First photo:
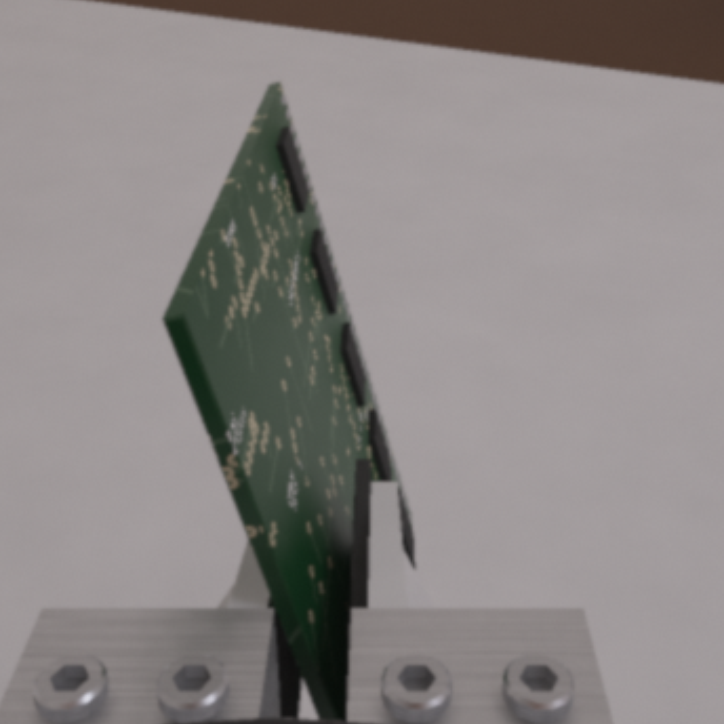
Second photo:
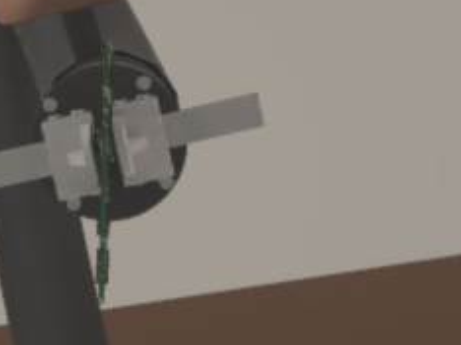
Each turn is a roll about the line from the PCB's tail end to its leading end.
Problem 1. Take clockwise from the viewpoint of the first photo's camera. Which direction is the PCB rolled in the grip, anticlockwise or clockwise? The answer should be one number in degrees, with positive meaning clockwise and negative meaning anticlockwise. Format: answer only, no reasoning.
-15
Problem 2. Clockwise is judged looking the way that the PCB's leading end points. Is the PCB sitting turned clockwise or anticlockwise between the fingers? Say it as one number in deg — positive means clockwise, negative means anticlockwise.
-15
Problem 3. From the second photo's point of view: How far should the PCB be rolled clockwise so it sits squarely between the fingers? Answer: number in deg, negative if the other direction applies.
-15
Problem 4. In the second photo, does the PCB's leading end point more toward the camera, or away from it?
Toward
